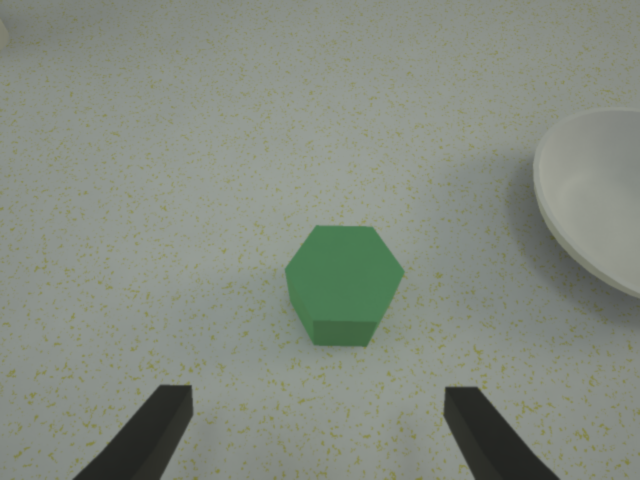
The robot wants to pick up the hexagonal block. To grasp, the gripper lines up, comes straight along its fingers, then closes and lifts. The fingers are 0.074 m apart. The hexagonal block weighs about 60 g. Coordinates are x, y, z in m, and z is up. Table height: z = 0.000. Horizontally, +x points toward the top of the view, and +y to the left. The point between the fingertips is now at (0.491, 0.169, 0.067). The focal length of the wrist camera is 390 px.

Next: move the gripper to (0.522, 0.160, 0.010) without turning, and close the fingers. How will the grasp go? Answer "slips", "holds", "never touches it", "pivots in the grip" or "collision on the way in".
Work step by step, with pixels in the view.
Open fingertips: (258, 344) and (419, 345)
Their height above the table: 0.010 m
Way in: clear.
The fingers overlap it by 0.003 m from their tips.
They meet a corner or a slope.
That's too steep for friction to hold.
Answer: slips

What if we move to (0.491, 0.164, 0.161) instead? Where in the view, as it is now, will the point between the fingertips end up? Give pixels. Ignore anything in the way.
(373, 248)
